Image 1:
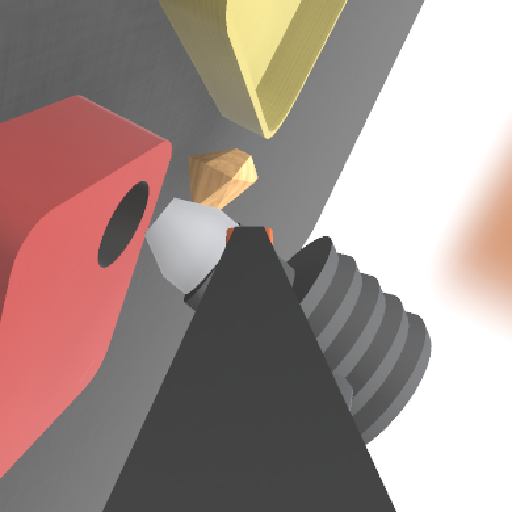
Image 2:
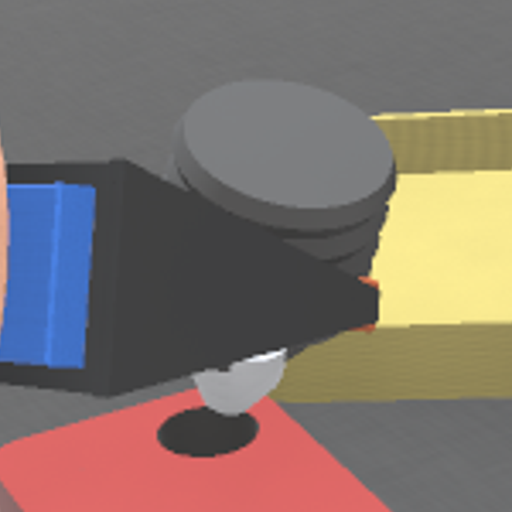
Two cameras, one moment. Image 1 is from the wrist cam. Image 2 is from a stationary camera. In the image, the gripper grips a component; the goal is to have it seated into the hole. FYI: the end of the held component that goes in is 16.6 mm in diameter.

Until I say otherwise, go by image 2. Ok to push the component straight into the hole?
Not yet. Swing the component's tail end 13° left and 15° away from the camera, pivoting on its tip. Shift the component 4 mm left and 4 mm toward the camera. Then slide it straight in.
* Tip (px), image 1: (159, 215)
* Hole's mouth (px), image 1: (124, 224)
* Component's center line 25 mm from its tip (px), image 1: (259, 299)
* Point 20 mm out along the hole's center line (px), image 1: (220, 275)
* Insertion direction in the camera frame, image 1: [-0.88, -0.47, 0.08]
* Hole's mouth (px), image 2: (207, 431)
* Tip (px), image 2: (226, 396)
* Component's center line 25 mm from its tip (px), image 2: (253, 286)
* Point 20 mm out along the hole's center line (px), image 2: (198, 327)
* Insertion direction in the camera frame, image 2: [0.11, 0.87, 0.48]
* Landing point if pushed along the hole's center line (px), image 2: (228, 417)
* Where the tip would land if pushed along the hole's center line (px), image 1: (139, 205)

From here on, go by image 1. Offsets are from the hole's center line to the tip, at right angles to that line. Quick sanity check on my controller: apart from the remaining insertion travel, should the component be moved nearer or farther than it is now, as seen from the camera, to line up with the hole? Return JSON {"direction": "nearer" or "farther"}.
{"direction": "nearer"}

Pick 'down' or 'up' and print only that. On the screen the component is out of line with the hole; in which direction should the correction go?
down

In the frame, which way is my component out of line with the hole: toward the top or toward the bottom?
top
